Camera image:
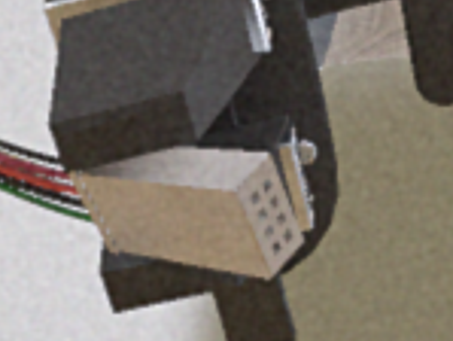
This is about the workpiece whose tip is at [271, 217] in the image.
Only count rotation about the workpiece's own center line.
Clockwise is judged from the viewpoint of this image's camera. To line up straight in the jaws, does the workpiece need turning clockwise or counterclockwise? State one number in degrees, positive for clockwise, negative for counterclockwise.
13
